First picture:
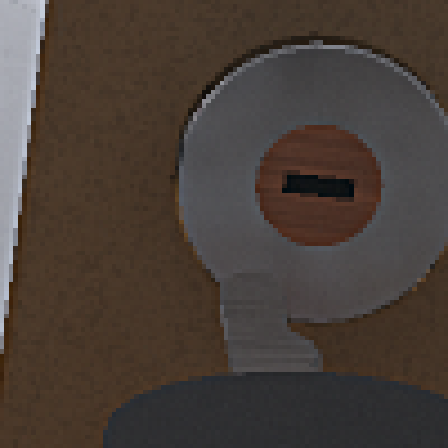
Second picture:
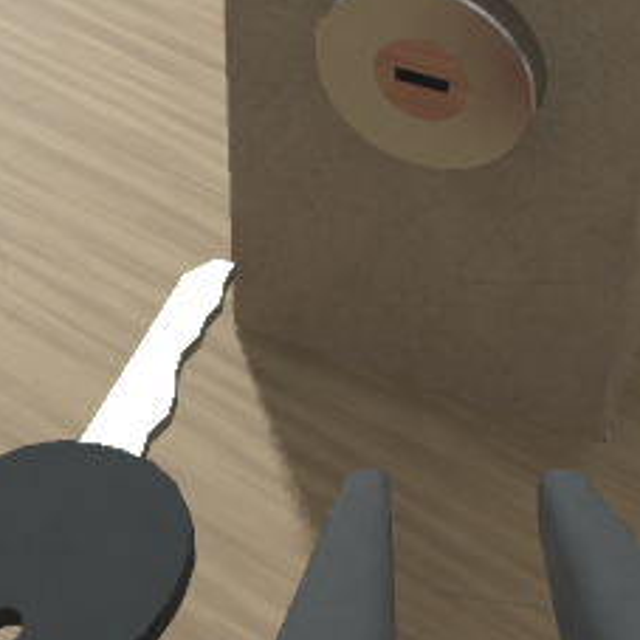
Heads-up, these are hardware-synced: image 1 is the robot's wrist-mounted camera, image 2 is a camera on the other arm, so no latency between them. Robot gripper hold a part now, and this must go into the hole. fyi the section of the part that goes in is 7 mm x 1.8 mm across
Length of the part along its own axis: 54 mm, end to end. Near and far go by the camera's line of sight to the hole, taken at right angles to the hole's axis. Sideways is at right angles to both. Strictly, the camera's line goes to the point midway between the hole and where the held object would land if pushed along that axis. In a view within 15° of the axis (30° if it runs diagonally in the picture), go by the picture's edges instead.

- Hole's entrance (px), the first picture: [319, 186]
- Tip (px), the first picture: [257, 280]
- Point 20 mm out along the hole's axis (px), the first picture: [334, 240]
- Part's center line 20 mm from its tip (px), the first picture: [274, 356]
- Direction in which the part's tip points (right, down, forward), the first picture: [-0.01, -0.14, 0.99]
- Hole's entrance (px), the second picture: [421, 79]
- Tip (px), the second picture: [226, 267]
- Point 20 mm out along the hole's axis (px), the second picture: [364, 180]
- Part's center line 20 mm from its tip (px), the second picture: [146, 400]
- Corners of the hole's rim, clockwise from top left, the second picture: [394, 66], [449, 80], [448, 93], [394, 79]
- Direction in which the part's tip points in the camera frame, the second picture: [0.36, -0.58, 0.73]
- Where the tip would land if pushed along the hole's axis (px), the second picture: [358, 56]
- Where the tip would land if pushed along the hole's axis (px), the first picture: [238, 164]

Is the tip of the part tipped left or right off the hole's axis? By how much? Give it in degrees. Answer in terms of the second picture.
0.9° left

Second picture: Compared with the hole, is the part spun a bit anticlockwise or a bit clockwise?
anticlockwise

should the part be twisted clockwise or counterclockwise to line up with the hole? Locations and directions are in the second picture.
clockwise

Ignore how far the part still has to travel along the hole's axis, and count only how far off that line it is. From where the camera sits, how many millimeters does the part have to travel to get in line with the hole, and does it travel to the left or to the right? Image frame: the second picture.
8.4 mm, to the right

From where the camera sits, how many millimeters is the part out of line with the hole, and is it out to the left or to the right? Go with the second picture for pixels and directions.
8.4 mm, to the left
